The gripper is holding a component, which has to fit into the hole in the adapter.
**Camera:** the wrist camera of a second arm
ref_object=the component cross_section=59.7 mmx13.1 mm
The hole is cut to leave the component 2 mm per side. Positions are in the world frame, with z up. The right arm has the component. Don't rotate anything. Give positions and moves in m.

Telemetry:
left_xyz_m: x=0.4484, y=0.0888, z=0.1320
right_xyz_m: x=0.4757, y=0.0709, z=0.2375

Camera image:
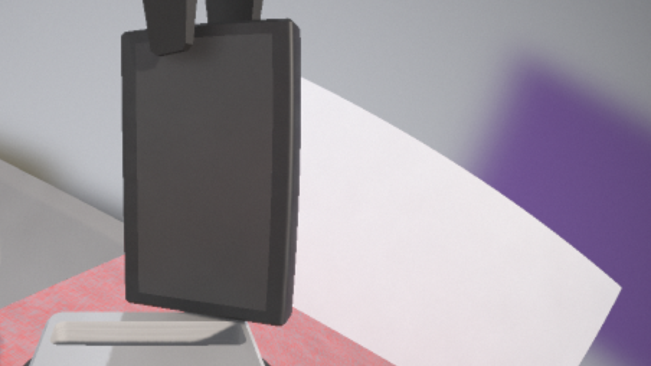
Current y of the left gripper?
0.0888 m
